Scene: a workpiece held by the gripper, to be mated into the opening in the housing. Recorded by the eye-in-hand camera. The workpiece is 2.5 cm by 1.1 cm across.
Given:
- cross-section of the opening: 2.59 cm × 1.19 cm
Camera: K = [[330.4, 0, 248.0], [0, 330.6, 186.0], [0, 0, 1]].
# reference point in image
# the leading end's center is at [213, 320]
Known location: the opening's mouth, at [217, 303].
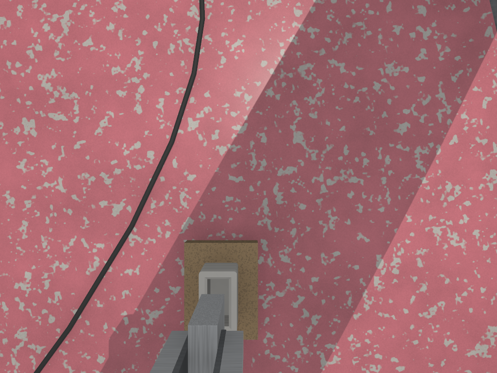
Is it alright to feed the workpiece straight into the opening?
Yes. It's lined up and straight, so slide it straight in.
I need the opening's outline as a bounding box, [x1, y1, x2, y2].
[206, 279, 228, 327]
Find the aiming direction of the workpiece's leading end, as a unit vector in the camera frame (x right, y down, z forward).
[0.00, 0.00, 1.00]
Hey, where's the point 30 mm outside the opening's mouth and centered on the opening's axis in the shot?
[211, 326]
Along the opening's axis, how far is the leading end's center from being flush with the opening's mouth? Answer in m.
0.0229 m
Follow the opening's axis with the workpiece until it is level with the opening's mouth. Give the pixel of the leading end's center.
[217, 303]
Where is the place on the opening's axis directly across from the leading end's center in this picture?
[213, 320]
